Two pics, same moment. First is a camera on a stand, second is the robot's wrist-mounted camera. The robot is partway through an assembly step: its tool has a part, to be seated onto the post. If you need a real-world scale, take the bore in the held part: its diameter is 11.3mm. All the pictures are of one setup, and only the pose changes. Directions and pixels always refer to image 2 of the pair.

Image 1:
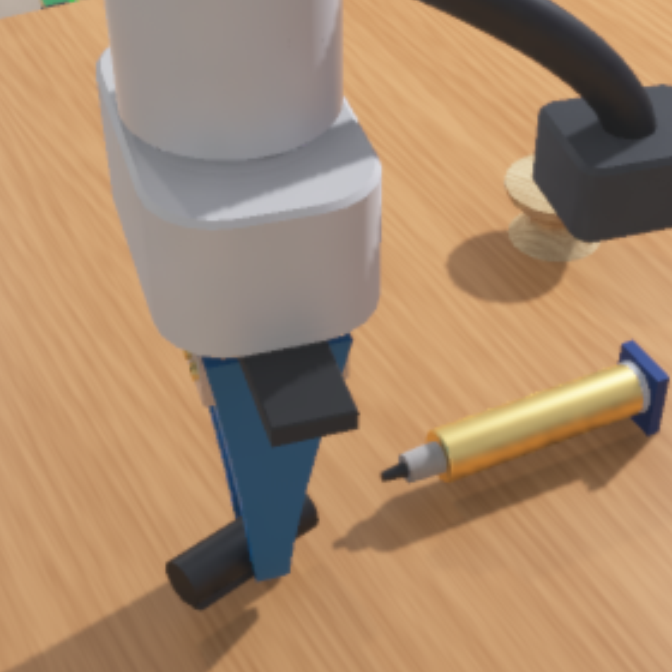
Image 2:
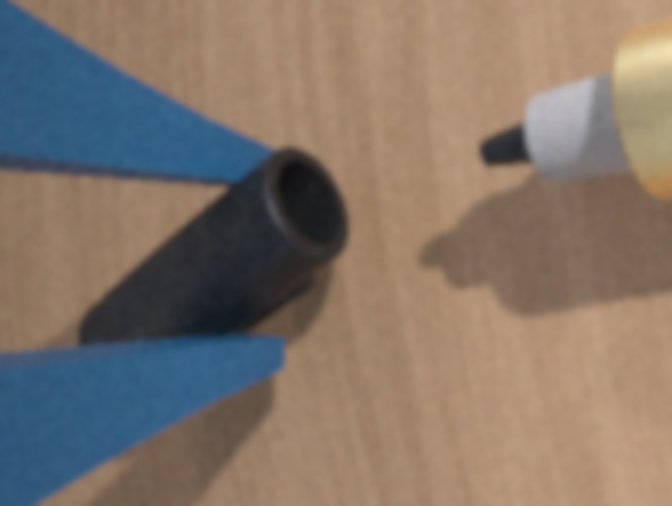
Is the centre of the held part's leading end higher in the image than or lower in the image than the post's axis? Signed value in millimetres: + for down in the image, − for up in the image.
0.2

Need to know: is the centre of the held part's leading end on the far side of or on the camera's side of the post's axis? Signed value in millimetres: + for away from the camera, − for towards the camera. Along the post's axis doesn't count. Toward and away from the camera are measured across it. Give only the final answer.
-0.2

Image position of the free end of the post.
[486, 153]

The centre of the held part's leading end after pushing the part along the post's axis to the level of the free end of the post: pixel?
[485, 154]

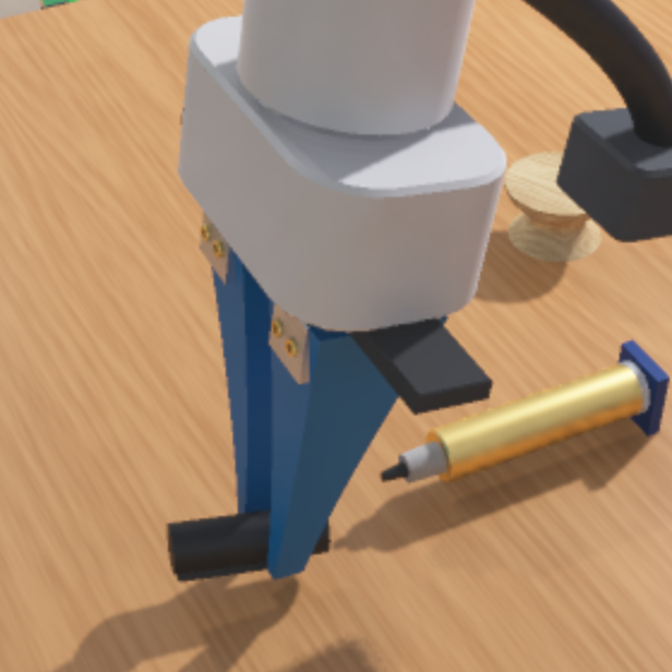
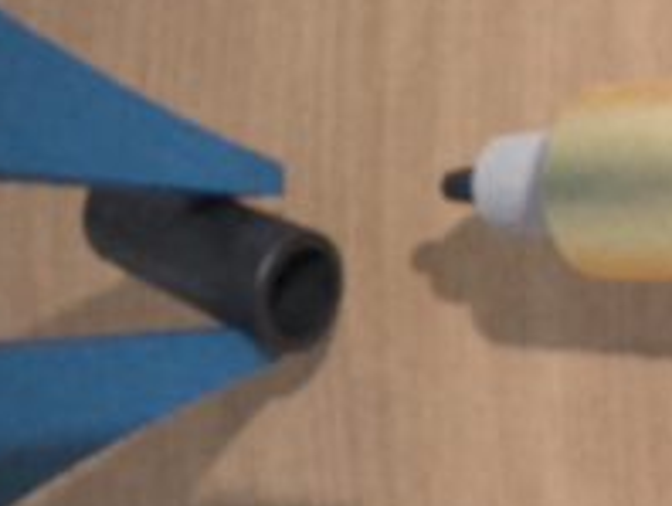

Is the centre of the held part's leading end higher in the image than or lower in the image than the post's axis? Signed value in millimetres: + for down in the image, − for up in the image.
11.9

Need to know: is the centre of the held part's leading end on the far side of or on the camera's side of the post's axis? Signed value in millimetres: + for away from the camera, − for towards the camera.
-0.8

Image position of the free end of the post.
[450, 186]

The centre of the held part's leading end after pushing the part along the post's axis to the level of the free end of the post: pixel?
[443, 301]

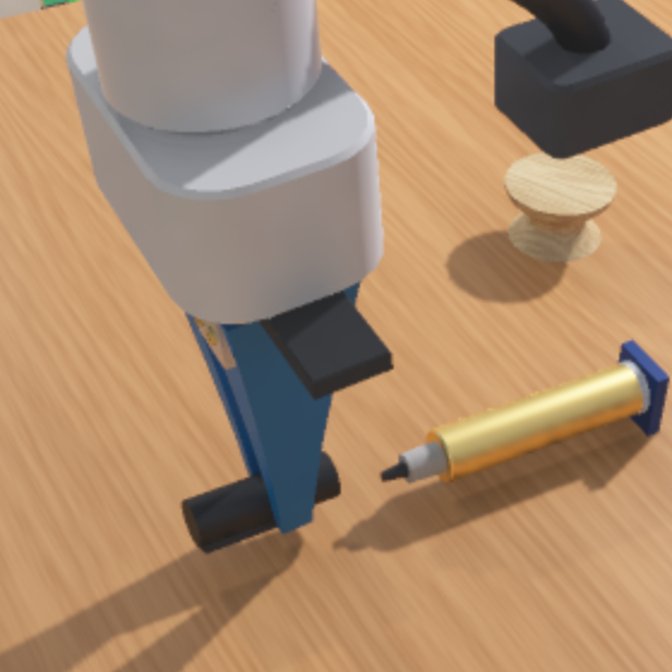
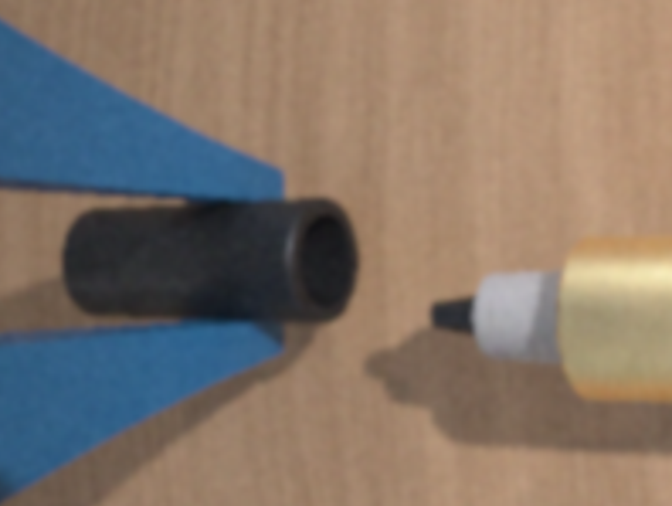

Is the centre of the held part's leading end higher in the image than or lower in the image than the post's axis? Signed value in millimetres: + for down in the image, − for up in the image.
-6.2

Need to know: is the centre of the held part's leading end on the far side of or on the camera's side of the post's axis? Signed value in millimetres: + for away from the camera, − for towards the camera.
-2.8

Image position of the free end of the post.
[436, 315]

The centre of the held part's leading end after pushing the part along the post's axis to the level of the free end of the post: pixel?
[424, 260]
